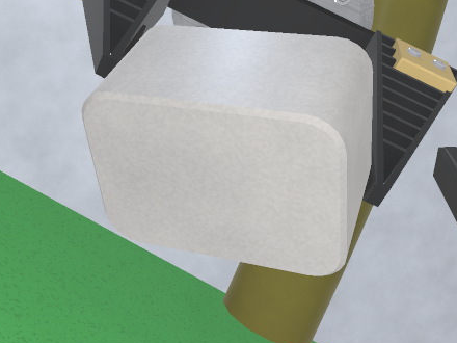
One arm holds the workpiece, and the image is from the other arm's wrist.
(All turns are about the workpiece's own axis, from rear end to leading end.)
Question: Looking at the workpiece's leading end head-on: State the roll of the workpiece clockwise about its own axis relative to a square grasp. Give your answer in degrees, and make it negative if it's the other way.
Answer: -29
